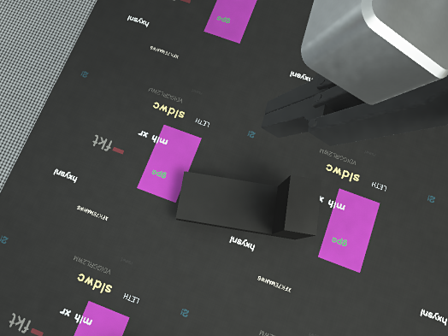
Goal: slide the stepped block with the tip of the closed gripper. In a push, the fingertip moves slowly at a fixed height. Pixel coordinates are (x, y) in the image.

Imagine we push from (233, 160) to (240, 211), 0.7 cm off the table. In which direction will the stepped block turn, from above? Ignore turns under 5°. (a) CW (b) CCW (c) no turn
b
